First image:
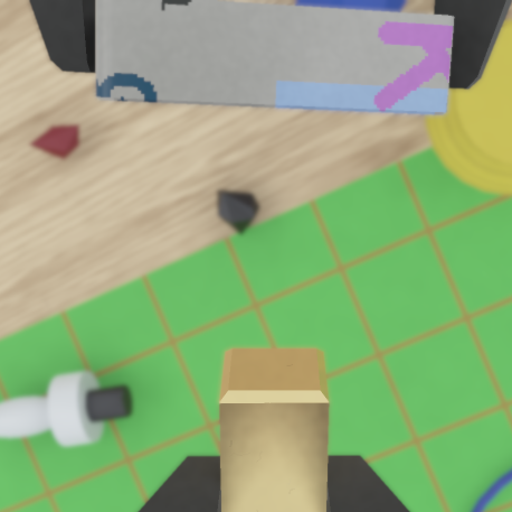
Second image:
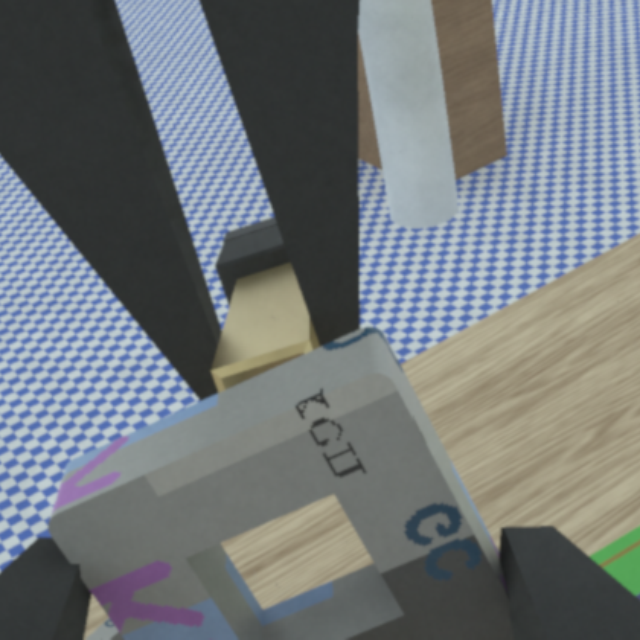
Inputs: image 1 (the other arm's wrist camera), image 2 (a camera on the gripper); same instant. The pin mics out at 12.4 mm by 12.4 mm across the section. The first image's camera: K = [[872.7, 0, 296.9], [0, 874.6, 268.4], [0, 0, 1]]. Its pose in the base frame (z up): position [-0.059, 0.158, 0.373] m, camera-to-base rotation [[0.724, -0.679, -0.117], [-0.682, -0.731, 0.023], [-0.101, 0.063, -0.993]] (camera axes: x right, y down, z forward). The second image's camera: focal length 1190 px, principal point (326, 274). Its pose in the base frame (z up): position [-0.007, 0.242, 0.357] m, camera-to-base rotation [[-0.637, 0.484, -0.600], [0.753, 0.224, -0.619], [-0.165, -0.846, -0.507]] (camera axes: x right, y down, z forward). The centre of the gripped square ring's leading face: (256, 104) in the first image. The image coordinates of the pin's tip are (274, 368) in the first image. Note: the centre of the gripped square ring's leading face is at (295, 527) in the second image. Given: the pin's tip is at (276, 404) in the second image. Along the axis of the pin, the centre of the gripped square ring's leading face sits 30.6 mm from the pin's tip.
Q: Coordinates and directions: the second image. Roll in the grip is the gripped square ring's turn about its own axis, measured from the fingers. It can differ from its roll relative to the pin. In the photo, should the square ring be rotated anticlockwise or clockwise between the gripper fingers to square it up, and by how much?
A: It should be rotated 26° clockwise between the fingers.
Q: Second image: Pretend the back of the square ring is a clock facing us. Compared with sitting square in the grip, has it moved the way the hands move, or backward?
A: It has moved backward, 26°.
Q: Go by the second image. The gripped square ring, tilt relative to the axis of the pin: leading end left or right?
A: Left
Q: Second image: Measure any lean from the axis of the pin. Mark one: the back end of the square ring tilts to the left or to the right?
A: right
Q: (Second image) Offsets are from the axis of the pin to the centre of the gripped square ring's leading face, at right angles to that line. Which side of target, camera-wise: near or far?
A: Far.
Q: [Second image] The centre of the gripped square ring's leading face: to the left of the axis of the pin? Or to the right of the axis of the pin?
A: Right
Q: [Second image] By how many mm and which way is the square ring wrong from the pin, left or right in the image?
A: 2.9 mm right
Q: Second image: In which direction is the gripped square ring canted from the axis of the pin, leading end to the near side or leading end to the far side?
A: Near side
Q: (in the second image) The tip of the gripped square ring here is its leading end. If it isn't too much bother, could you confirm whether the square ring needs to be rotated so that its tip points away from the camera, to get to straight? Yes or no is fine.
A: Yes
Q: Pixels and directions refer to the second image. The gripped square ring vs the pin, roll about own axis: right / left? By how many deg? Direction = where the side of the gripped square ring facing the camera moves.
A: Left, 8 degrees
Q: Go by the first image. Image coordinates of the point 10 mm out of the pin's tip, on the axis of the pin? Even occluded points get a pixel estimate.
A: (274, 290)
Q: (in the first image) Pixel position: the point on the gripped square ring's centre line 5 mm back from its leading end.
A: (258, 57)
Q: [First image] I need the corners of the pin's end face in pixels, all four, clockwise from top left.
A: (232, 348), (316, 348), (320, 390), (228, 390)
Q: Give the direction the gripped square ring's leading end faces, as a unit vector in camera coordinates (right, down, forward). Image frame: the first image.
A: [-0.05, 0.98, 0.20]
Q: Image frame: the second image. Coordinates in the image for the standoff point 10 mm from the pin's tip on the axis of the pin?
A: (273, 433)
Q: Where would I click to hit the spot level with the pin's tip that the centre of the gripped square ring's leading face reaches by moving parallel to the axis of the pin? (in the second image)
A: (299, 420)
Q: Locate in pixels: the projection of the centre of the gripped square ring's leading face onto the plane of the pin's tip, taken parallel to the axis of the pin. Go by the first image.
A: (257, 357)
